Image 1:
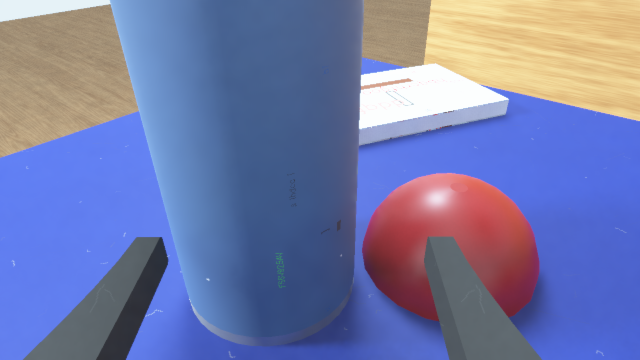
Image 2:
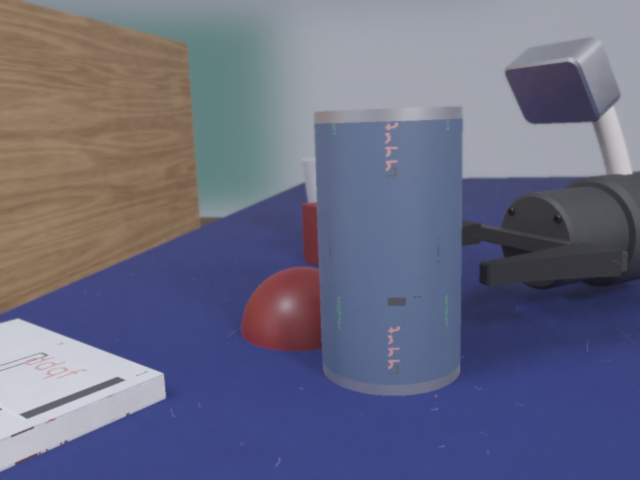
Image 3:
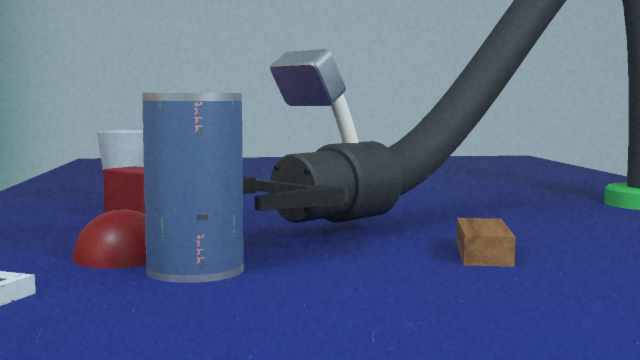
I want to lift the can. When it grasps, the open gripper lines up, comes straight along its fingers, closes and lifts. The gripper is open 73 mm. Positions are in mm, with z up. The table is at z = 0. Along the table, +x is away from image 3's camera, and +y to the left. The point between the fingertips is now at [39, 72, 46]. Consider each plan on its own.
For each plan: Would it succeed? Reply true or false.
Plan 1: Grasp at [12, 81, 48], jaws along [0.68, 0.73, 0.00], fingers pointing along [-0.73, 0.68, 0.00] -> true
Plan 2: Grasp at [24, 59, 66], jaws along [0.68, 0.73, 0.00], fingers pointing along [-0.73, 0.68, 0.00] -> false
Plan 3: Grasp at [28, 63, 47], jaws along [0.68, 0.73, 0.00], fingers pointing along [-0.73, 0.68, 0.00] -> false
